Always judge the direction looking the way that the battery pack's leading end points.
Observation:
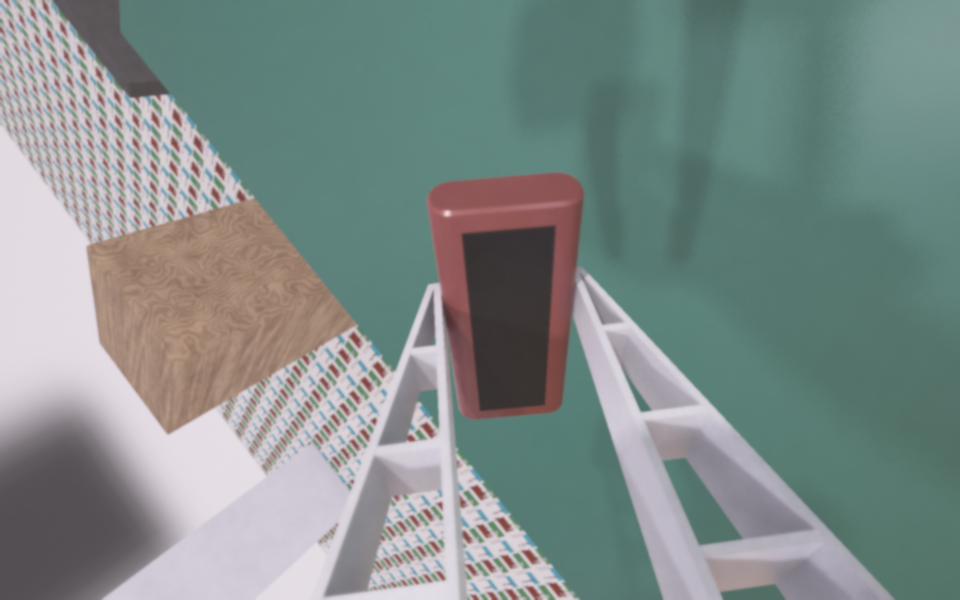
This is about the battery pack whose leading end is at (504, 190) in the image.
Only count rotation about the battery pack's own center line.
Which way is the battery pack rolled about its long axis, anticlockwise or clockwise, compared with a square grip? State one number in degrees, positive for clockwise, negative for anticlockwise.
-2

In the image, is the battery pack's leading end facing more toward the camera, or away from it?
Toward
